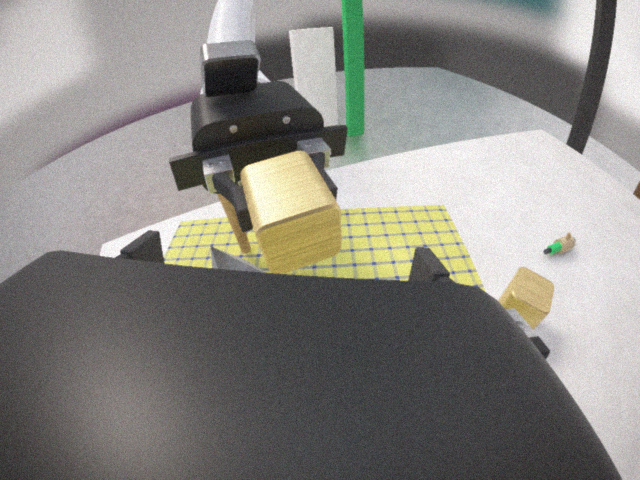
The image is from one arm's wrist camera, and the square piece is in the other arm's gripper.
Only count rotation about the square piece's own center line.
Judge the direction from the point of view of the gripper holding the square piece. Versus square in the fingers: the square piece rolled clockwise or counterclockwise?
Clockwise
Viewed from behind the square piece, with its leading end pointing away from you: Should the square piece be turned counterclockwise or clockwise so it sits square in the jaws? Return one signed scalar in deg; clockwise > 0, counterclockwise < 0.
-8
